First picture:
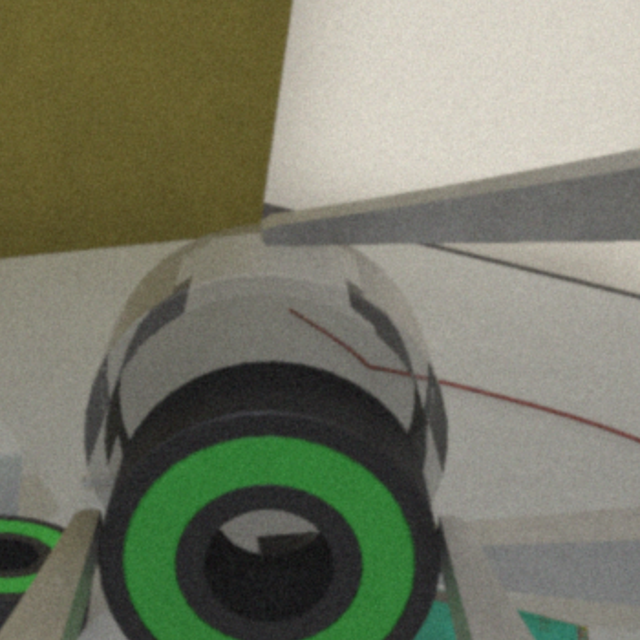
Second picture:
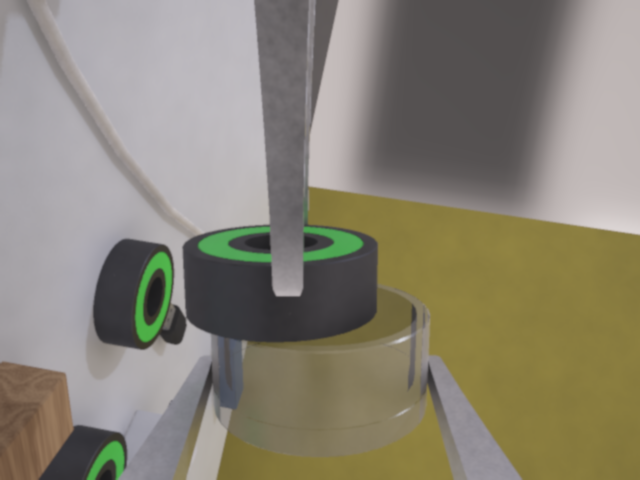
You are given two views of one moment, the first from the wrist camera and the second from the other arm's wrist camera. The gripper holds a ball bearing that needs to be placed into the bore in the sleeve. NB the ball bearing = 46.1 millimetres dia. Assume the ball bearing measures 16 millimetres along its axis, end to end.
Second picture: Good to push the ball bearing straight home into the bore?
Not yet. Shift the ball bearing 9.2 mm right and 0.6 mm away from the camera. Then push it straight in.
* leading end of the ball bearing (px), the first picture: [271, 503]
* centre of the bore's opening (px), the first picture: [265, 445]
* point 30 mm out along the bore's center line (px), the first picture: [262, 564]
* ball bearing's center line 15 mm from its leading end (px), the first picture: [268, 562]
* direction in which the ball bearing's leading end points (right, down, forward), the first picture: [0.02, -0.33, 0.94]
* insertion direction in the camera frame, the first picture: [0.01, -0.33, 0.94]
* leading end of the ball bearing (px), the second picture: [282, 306]
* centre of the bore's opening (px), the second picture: [319, 308]
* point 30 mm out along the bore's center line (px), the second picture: [319, 186]
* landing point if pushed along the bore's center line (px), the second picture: [282, 309]
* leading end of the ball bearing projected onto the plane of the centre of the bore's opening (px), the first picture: [271, 501]
